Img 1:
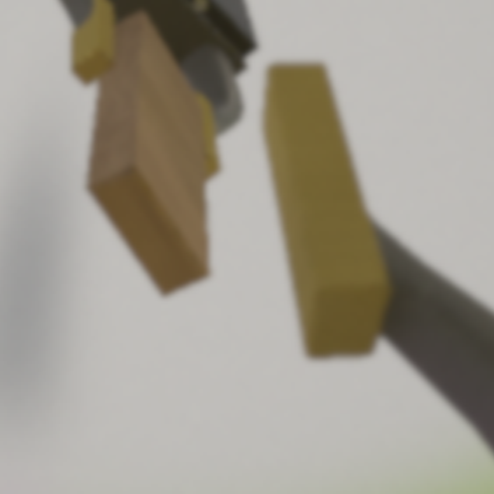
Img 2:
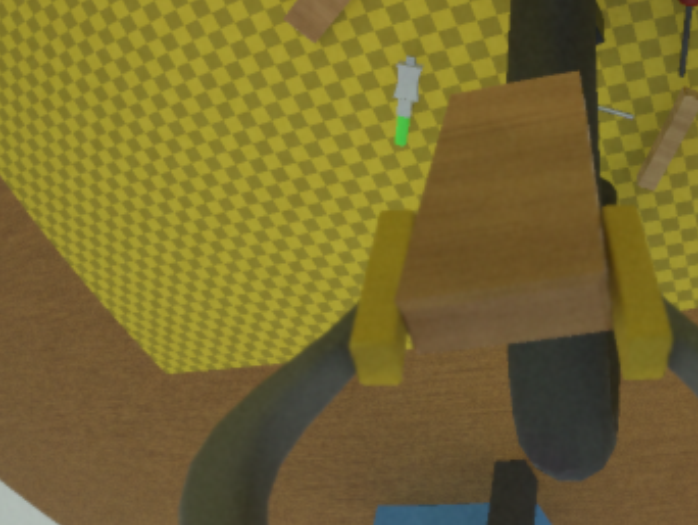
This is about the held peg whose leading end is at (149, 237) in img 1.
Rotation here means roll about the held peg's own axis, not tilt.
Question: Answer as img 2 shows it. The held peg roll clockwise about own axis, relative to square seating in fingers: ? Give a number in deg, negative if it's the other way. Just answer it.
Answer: -12

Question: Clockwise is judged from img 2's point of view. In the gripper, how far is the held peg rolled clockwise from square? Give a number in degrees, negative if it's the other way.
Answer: -12
